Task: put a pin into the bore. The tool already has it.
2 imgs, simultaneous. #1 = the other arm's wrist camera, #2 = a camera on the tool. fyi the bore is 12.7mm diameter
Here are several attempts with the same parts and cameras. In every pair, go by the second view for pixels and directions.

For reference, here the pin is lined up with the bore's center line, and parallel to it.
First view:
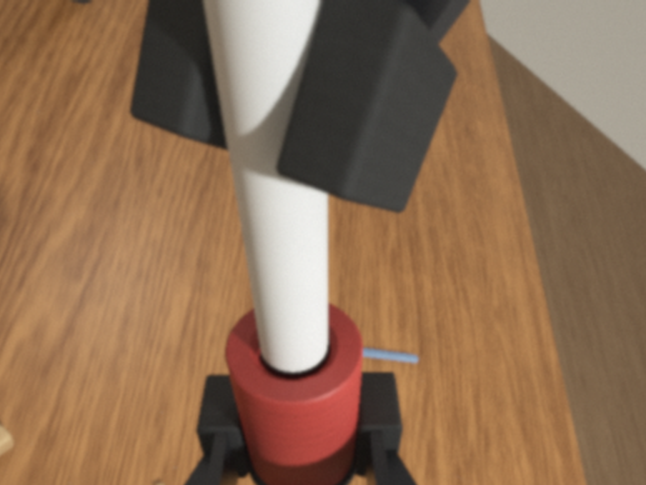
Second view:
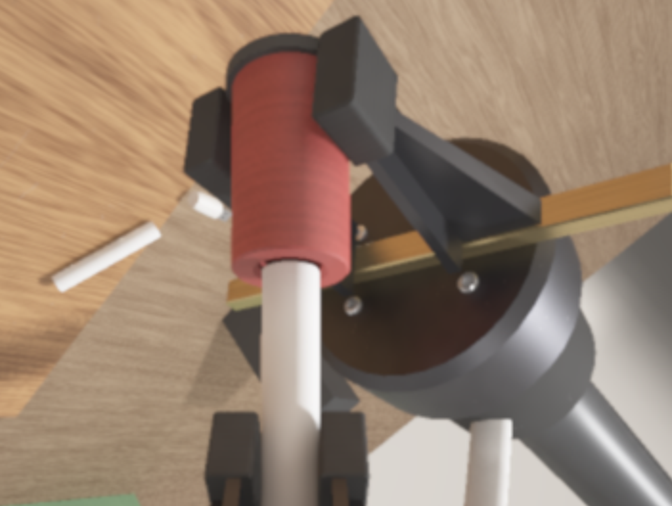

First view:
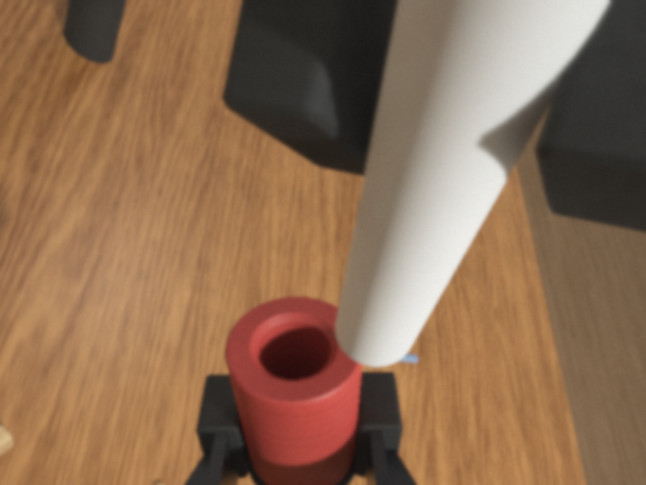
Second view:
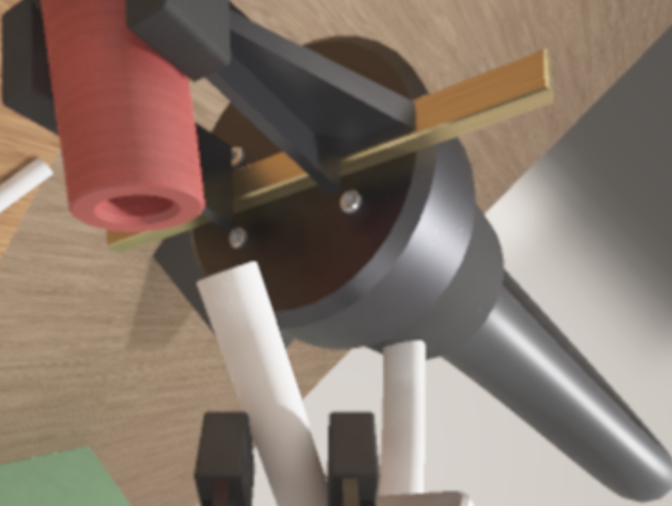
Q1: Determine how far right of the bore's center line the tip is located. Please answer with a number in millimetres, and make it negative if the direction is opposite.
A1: 14

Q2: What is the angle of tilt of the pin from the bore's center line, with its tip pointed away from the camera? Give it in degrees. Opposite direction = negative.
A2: -11

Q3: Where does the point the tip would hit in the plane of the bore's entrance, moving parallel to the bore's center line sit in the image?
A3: (218, 201)

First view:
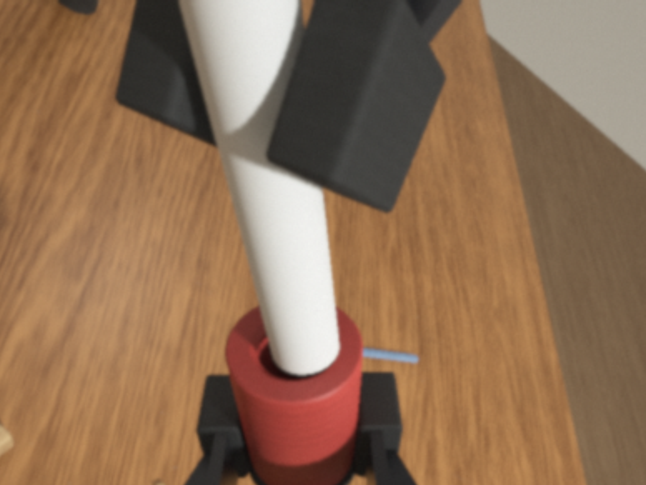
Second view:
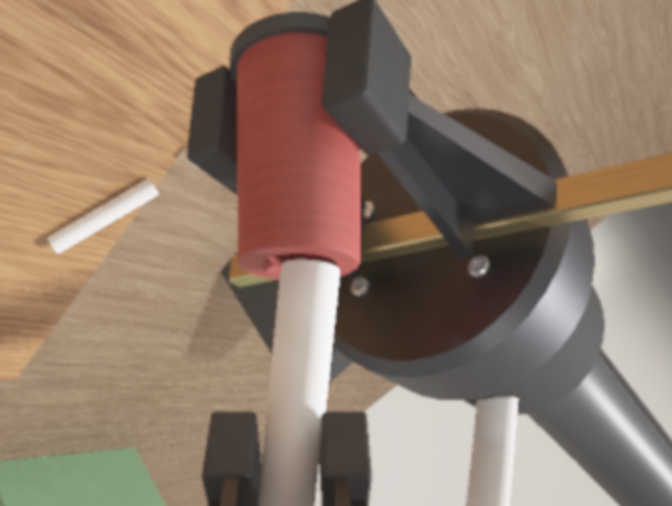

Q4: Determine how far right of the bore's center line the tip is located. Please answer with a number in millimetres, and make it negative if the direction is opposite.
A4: 2

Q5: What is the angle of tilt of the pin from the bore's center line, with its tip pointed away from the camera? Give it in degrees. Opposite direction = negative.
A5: -1

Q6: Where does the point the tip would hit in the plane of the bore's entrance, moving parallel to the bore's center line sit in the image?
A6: (310, 265)

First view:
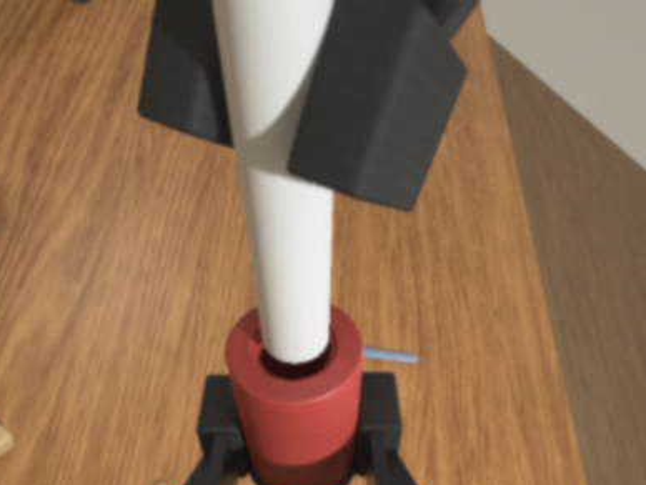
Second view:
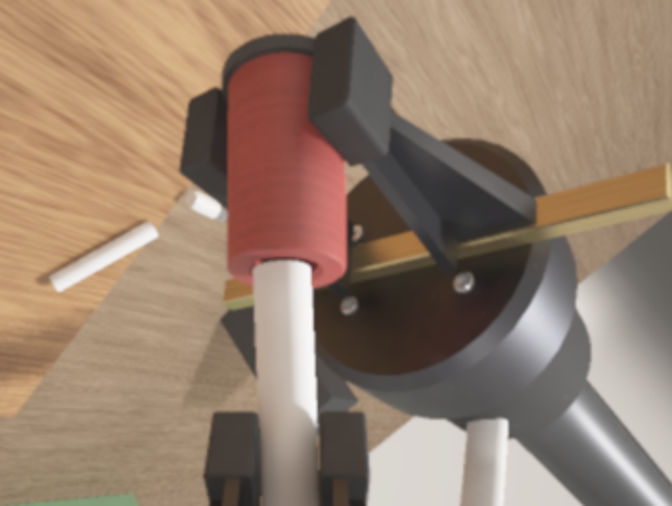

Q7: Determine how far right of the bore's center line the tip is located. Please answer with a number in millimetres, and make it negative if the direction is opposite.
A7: -1

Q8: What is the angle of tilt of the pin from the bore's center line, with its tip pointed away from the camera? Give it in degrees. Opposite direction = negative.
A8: -2

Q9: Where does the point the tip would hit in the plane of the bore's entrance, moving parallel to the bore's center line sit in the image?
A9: (281, 268)

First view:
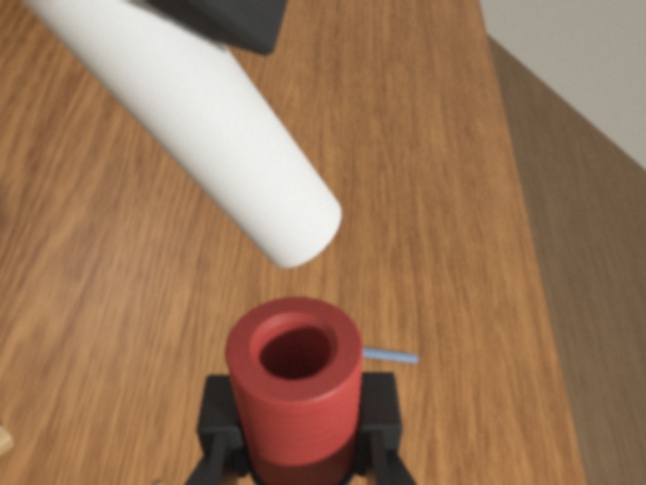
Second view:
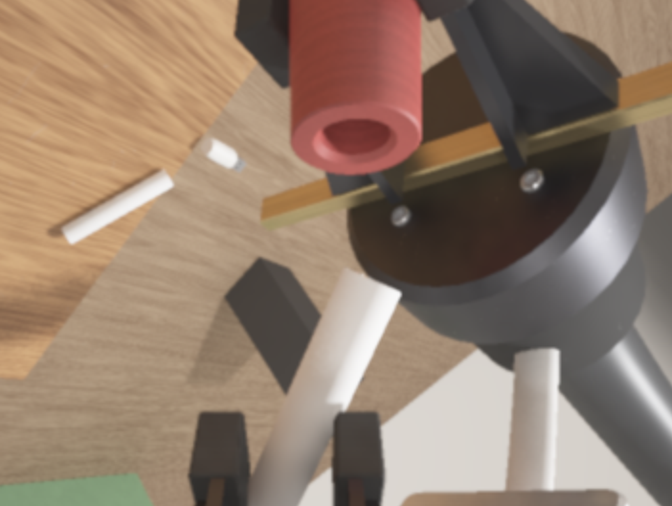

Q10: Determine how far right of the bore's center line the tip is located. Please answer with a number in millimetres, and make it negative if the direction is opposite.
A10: 3

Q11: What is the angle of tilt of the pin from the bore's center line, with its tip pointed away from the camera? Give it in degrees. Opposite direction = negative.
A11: -18

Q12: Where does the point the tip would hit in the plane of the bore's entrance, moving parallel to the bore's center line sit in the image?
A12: (371, 142)

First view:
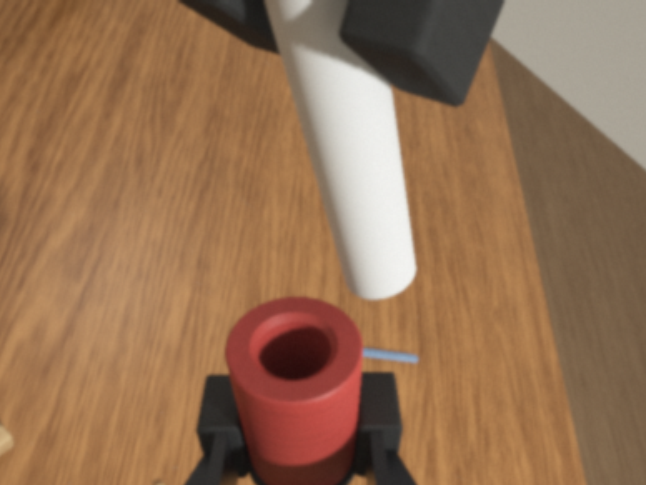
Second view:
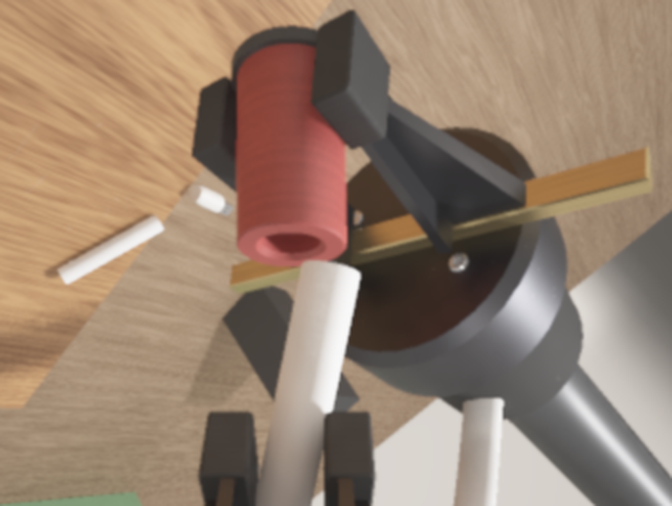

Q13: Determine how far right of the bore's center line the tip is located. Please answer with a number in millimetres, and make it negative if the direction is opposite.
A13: 8

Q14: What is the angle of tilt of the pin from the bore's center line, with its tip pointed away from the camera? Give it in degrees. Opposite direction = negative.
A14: -7

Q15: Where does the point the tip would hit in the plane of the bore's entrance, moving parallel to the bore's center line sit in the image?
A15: (330, 219)
